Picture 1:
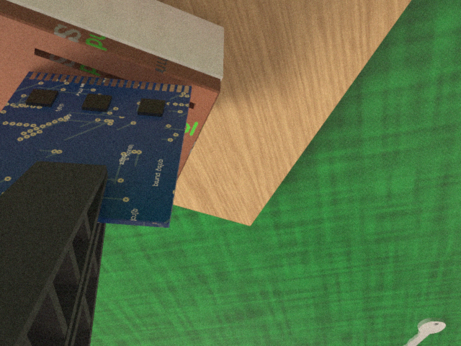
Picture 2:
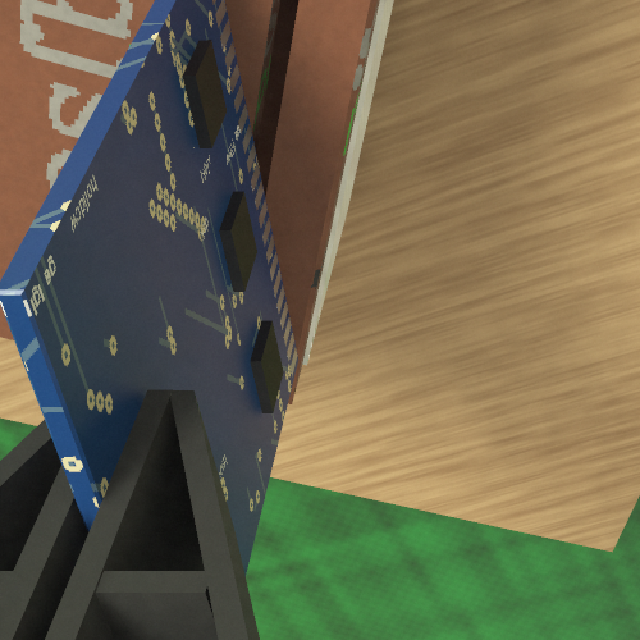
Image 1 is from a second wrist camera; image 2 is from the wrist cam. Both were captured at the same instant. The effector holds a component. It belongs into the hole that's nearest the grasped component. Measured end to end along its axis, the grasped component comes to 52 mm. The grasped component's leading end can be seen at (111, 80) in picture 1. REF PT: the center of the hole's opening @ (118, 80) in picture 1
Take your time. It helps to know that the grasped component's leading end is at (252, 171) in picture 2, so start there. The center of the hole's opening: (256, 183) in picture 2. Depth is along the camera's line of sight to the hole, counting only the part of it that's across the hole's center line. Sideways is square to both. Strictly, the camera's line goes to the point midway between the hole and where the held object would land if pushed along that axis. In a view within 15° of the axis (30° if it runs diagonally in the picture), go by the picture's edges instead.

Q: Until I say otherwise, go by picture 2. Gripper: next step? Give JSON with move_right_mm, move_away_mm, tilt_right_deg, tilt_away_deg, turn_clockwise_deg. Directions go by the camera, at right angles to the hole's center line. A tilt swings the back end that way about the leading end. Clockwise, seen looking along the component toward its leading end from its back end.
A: {"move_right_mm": 0.7, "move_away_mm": 1.7, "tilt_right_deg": -1, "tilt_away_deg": 2, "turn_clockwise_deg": 18}
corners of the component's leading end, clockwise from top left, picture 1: (30, 71), (190, 85), (190, 90), (31, 76)
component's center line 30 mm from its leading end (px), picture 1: (83, 147)
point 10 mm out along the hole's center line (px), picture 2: (234, 243)
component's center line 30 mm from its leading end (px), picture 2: (184, 368)
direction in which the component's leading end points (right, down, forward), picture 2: [-0.03, -0.67, 0.74]
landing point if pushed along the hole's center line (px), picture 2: (253, 166)
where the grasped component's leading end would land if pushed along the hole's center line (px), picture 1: (111, 79)
